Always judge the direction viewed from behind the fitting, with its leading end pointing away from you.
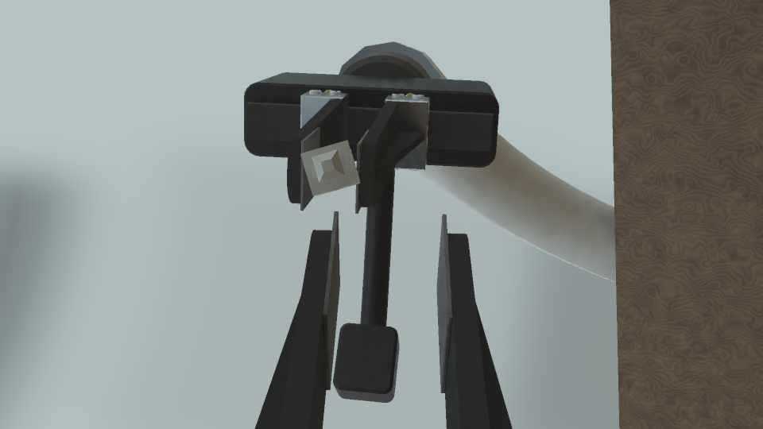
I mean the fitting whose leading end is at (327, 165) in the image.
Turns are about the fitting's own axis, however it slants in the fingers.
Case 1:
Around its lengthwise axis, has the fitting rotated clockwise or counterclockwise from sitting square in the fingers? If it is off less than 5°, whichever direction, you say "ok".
clockwise

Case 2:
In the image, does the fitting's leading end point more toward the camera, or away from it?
toward
